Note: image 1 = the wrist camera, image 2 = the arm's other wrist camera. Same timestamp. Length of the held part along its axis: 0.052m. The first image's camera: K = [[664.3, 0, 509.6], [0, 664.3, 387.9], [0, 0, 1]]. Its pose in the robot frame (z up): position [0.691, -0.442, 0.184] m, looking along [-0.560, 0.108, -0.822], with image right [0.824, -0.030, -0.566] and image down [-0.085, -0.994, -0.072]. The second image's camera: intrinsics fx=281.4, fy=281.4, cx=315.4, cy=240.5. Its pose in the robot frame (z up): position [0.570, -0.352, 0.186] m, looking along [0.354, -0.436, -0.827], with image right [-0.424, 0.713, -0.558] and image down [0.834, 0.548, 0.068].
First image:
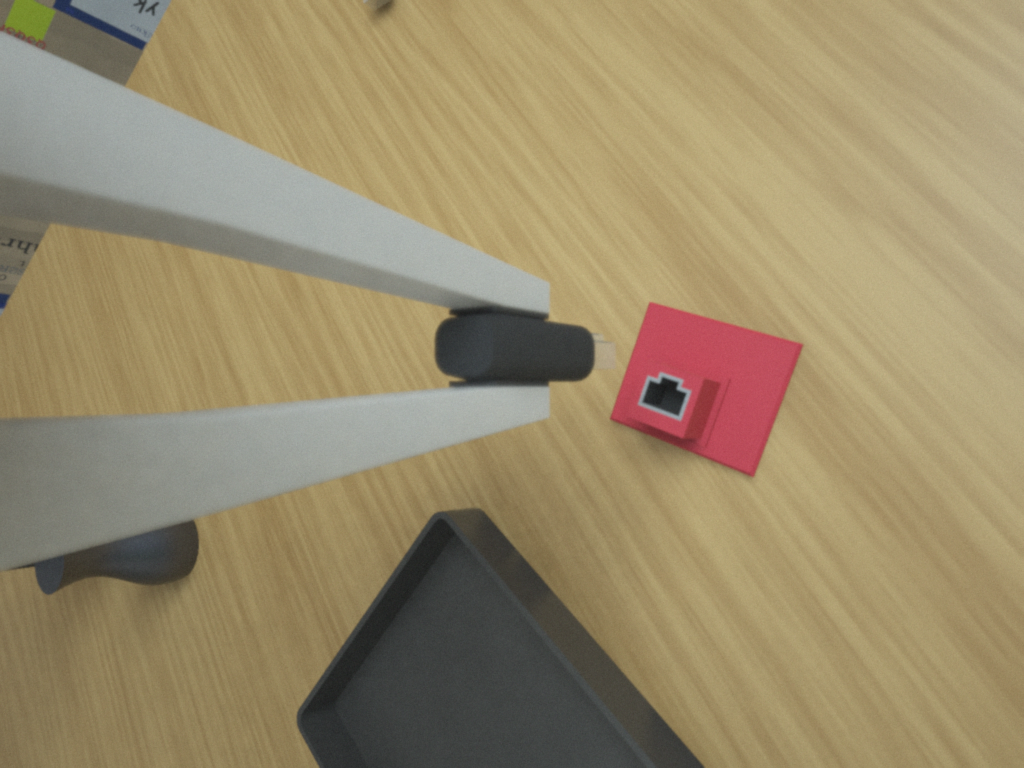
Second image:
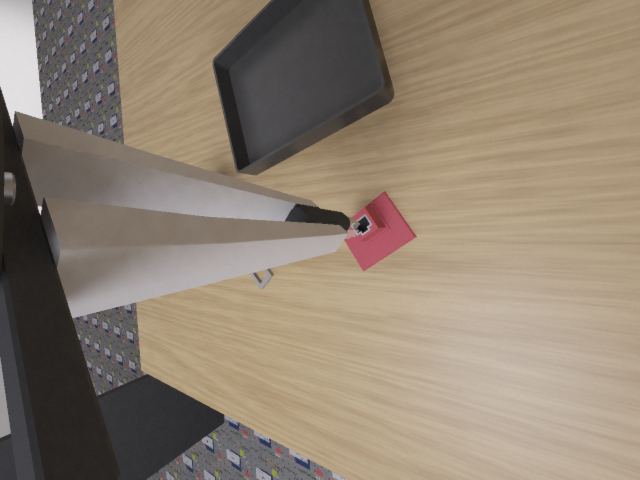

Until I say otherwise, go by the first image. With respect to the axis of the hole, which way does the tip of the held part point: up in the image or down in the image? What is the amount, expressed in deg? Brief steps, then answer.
Tip at (595, 356)
50 mm back along its center line: (470, 346)
If it were straight, that would be at (476, 327)
The difference has a component of 19.7 px down in the image
At about 5.16 px/mm, that's 19.7 / 5.16 = 3.8 mm
Its rear end leans asin(3.8 / 50) = 4° that way, so its tip points up in the image
=> 4 deg up
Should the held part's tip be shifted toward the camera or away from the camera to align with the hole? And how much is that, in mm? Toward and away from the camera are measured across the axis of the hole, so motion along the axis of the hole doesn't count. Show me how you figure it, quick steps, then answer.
The first image: tip at (595, 356), hole at (664, 397)
The second image: tip at (350, 228), hole at (361, 224)
Let g be the gap along the axis, d the offset away from the first image's camera, and s the offset downward in the first image
s ≈ -7.3 mm
In the first image it looks 18.5 mm out along the axis: 0.37 g + 0.93 d + 0.05 s = 18.5
In the second image it looks 6.3 mm out along the axis: 0.42 g - 0.7 d + 0.58 s = 6.3
Solving: g = 35.4 mm, d = 6.2 mm
=> 6.2 mm toward
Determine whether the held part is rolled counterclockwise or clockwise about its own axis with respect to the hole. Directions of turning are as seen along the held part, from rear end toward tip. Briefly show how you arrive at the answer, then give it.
Across its tip, its midline runs from (595, 373) to (595, 339)
Matched to the hole, that would run from (590, 372) to (600, 339)
So it's rolled about 19° counterclockwise
=> Counterclockwise
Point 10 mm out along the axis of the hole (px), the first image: (650, 395)
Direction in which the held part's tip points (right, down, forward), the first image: [0.59, 0.00, 0.81]
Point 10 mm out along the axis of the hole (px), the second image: (355, 225)
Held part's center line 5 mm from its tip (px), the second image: (346, 227)
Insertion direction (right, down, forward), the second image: [0.56, -0.07, 0.83]
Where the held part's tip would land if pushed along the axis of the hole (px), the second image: (373, 226)
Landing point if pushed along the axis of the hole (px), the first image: (649, 369)
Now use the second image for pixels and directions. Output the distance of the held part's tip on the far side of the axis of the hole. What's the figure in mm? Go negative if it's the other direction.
-9.4
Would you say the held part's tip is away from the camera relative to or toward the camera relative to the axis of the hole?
Toward
